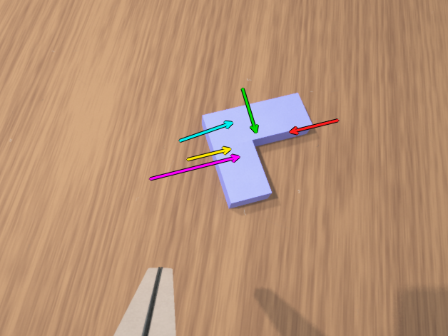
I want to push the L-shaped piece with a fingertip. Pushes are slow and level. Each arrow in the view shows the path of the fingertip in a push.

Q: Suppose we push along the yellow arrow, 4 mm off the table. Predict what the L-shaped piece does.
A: It slides along with almost no turn.
